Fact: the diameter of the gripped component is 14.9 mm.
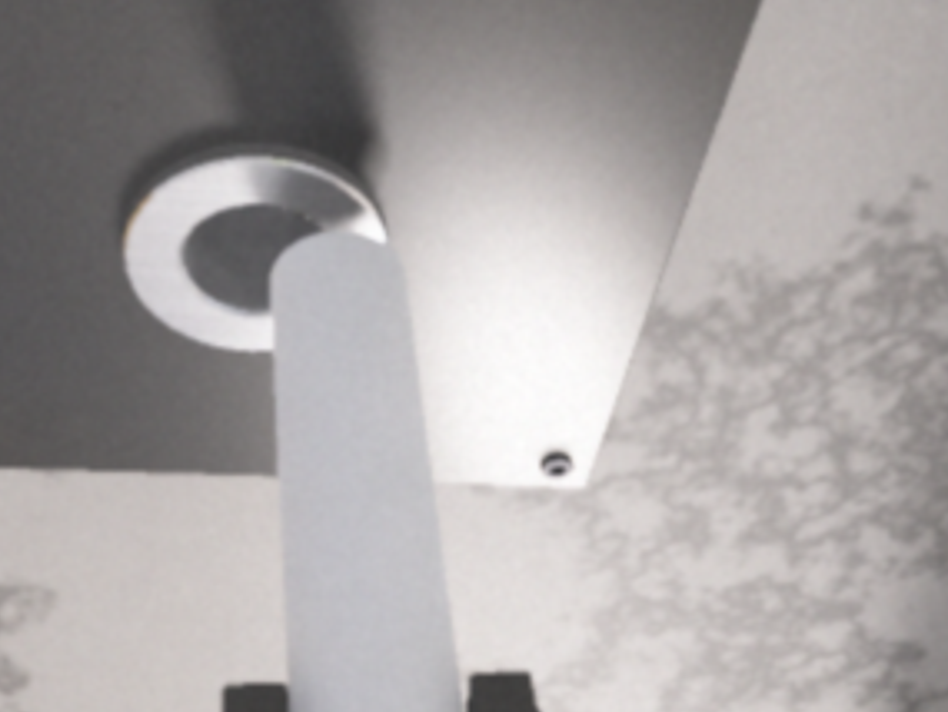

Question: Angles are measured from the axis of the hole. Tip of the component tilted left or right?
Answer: Left
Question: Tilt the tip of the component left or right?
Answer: Right
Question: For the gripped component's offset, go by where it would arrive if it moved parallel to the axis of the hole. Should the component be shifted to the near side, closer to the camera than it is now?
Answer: No
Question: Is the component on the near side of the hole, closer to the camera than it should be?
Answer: Yes
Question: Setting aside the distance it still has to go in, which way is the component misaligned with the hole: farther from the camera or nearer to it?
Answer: Nearer
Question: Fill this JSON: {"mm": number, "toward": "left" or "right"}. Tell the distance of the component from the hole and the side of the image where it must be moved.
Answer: {"mm": 9, "toward": "left"}
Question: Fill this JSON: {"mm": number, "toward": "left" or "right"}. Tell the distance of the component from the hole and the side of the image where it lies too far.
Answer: {"mm": 9, "toward": "right"}
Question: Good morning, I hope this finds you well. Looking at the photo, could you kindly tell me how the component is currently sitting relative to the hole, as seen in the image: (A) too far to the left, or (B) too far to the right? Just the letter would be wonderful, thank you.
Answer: B
